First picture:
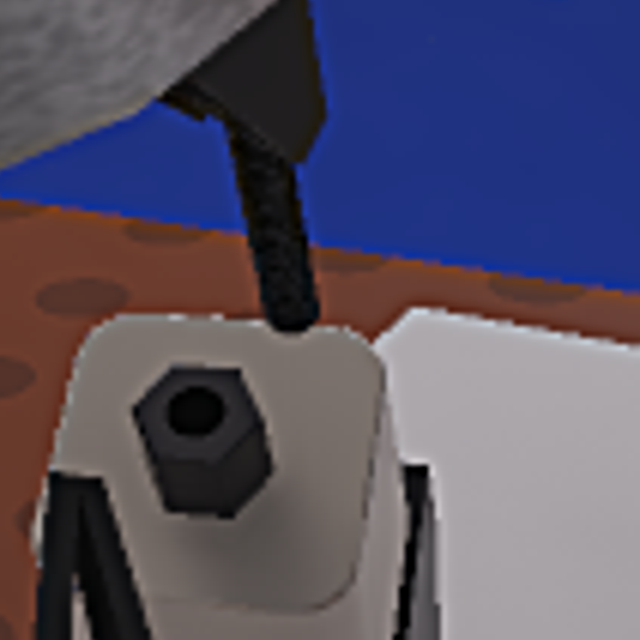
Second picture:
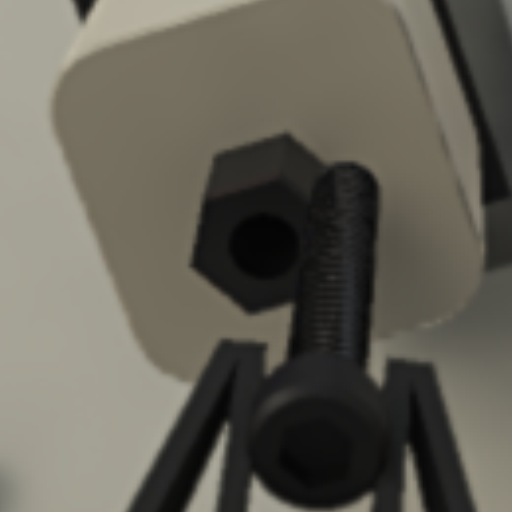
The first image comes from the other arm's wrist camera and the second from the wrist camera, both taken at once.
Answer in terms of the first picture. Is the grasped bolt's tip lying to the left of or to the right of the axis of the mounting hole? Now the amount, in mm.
10.1 mm right
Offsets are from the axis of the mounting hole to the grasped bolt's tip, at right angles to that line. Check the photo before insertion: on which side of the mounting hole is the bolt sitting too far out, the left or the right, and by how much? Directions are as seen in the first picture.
The right, 10.1 mm
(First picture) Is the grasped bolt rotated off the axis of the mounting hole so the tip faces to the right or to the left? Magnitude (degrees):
0 degrees
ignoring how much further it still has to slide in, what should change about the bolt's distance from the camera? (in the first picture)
make it closer
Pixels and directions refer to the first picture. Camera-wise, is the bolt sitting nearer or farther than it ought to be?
farther
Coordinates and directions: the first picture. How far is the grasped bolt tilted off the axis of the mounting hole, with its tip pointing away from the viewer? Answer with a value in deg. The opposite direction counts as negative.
0
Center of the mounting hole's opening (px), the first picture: (195, 411)
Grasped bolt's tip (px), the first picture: (292, 314)
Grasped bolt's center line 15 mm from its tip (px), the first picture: (270, 204)
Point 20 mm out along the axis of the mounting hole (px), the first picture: (161, 272)
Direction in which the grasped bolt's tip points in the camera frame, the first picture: [0.23, 0.72, 0.65]
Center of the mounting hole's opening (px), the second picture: (264, 246)
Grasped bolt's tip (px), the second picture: (346, 191)
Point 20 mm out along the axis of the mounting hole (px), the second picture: (239, 372)
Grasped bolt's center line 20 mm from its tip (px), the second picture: (331, 319)
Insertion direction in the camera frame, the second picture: [0.08, -0.24, 0.97]
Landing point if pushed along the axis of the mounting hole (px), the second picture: (351, 149)
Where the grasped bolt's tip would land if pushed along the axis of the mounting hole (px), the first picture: (302, 369)
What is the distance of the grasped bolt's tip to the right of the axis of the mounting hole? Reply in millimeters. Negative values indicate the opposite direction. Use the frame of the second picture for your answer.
+5.3
